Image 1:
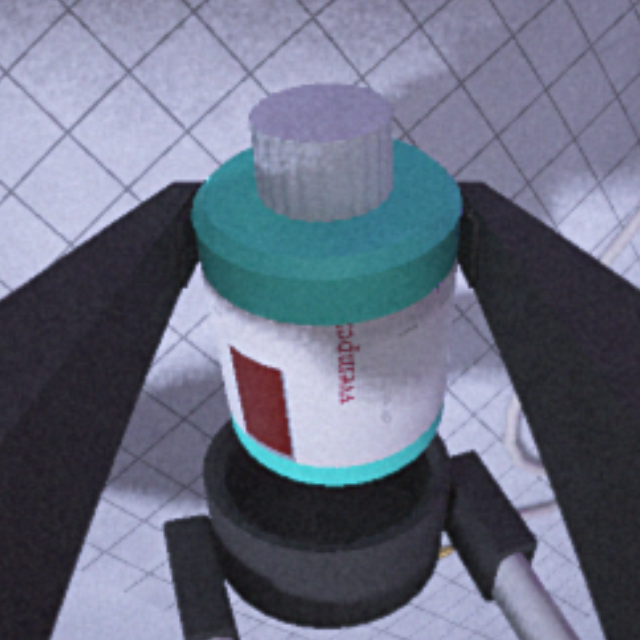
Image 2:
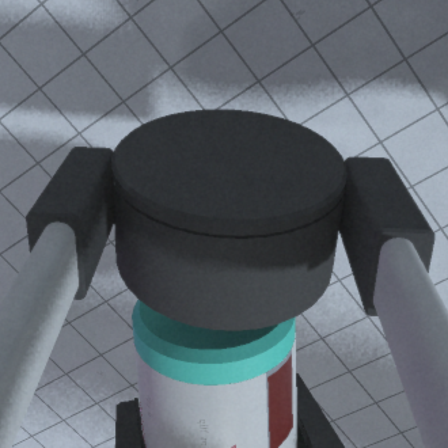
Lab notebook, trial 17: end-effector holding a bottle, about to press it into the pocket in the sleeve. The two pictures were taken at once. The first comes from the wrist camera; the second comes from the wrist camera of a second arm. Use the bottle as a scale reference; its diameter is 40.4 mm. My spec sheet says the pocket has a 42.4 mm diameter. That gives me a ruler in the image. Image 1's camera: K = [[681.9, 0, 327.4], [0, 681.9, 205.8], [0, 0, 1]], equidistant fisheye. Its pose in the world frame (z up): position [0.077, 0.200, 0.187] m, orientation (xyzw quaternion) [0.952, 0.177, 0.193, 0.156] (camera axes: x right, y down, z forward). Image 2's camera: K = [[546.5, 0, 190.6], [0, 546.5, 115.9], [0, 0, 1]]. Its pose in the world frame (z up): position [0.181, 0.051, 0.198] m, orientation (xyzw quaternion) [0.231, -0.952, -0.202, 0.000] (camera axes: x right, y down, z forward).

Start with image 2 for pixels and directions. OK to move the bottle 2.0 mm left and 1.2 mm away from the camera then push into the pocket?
Not yet. That move goes the wrong way. Swing the bottle's back end 5° left and 10° away from the camera, pivoting on its leading end. Move the bottle 2.0 mm right and 1.2 mm away from the camera. Then slide it straight in.
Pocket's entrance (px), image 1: (326, 459)
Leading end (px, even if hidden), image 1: (337, 404)
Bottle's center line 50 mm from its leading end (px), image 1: (324, 177)
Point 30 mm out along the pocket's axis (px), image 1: (324, 338)
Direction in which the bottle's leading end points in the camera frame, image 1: [0.05, 0.84, 0.53]
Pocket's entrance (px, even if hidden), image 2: (223, 250)
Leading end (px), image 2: (212, 301)
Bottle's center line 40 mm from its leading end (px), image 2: (219, 434)
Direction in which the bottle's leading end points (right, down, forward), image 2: [-0.06, -0.97, -0.24]
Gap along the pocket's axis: 15.0 mm
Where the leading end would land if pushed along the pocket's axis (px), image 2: (214, 252)
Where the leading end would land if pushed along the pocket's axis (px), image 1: (337, 461)
